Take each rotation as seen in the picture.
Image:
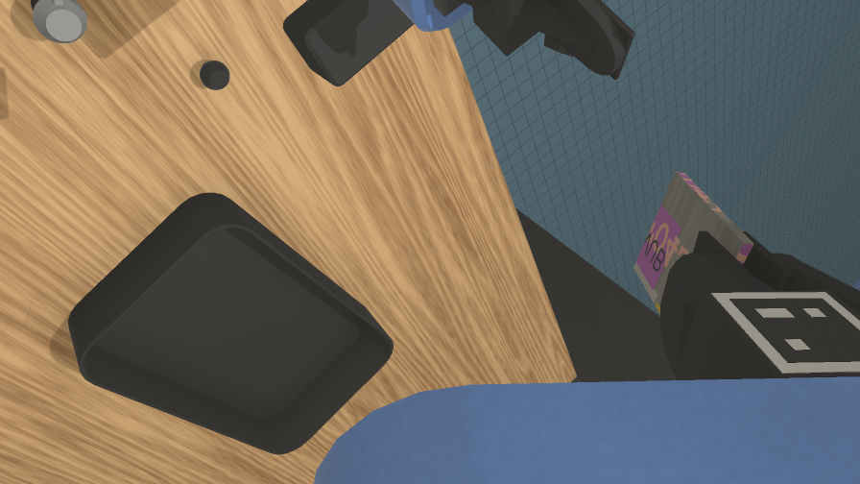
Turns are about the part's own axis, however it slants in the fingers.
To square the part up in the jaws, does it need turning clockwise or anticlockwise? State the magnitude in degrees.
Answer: Anticlockwise, 10°

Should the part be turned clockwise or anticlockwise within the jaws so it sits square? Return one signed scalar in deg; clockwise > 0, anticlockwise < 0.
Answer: -10
